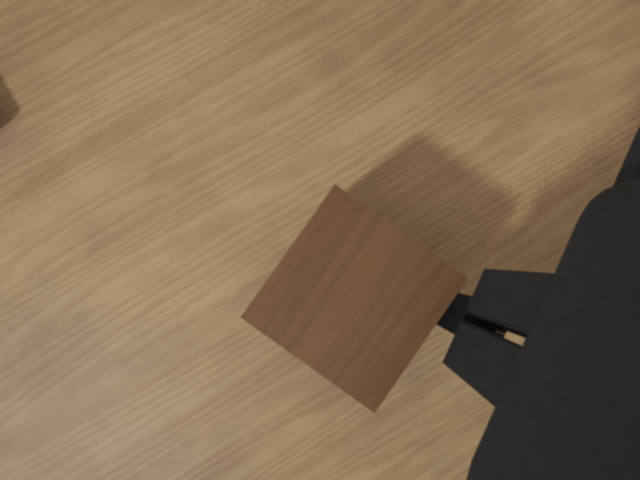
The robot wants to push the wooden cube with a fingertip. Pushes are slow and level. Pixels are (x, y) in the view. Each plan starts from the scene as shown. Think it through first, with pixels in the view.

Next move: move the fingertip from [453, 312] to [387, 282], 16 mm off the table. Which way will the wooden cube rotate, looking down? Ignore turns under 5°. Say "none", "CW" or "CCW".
Center of mass: [349, 291]
Looking along the push, its line passes 11 mm right of the center of mass.
Pushing on the right turns it counterclockwise.
Answer: CCW

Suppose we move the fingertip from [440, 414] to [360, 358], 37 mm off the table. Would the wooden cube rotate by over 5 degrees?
Center of mass: [349, 291]
Looking along the push, its line passes 20 mm left of the center of mass.
Pushing on the left turns it clockwise.
Answer: Yes
